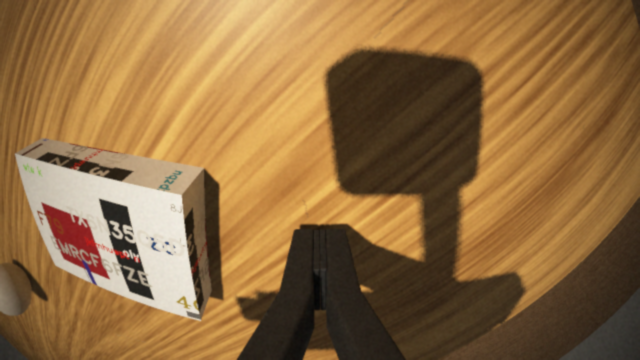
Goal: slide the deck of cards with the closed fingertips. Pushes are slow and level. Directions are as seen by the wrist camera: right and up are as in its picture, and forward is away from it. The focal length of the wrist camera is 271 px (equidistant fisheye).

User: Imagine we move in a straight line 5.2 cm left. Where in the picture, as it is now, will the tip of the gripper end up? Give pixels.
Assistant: [179, 244]

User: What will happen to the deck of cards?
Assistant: It slides along with almost no turn.

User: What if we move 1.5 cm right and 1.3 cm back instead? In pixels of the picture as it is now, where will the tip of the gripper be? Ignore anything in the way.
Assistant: [369, 261]
